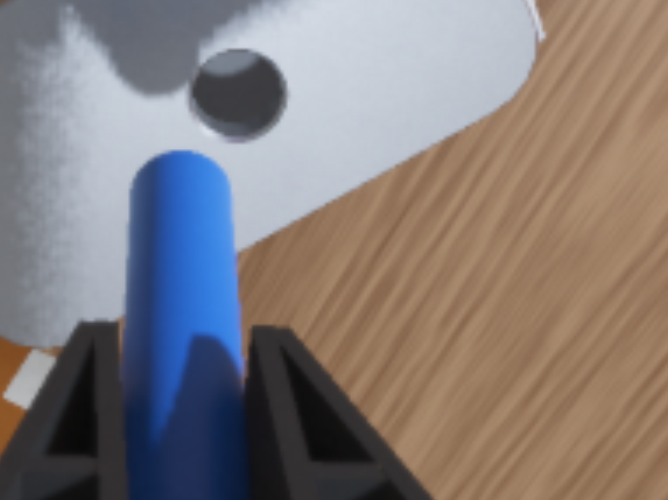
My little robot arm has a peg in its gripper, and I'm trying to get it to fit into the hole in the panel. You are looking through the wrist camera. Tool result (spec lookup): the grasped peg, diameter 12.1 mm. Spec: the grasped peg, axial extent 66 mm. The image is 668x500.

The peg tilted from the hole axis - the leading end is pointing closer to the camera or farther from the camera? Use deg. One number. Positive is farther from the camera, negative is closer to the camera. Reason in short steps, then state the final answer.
If it were straight, the peg would be seen about 25° from end-on
It's seen about 29° from end-on
Its rear end leans 29 - 25 = 4° farther from the camera, so its leading end points closer to the camera
Answer: -4
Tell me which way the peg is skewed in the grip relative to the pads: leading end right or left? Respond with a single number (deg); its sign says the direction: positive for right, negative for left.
3
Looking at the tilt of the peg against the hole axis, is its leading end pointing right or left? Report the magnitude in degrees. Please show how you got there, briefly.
Leading end at [180, 189]
50 mm back along its center line: [182, 449]
If it were straight, that would be at [203, 422]
The difference has a component of 25.0 px left
At about 10.85 px/mm, that's 25.0 / 10.85 = 2.3 mm
Its rear end leans asin(2.3 / 50) = 3° that way, so its leading end points right
Answer: 3 degrees right
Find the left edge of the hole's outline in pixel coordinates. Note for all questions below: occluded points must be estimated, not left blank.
[192, 103]
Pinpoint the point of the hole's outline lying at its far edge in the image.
[243, 138]
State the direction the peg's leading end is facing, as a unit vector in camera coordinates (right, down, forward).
[0.01, -0.56, 0.83]
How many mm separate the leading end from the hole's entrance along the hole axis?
28.2 mm
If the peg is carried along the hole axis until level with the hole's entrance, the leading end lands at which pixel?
[172, 101]
